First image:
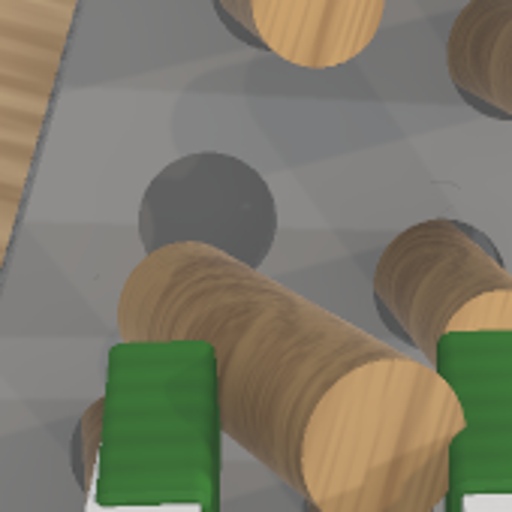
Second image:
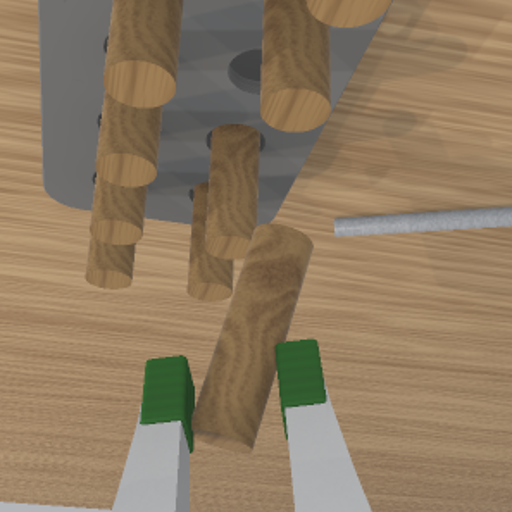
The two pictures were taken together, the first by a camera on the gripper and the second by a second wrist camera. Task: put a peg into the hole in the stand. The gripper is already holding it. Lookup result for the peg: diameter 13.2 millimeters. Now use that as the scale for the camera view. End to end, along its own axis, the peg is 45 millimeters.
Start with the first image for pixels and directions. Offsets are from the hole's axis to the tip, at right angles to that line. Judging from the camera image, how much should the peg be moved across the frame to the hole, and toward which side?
6 mm toward the right

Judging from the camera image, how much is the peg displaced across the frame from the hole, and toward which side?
6 mm toward the left

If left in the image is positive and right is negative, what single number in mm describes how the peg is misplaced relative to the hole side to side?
+6 mm

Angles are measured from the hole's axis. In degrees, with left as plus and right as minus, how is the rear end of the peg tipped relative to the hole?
-14.8°

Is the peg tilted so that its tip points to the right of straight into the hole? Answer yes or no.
no
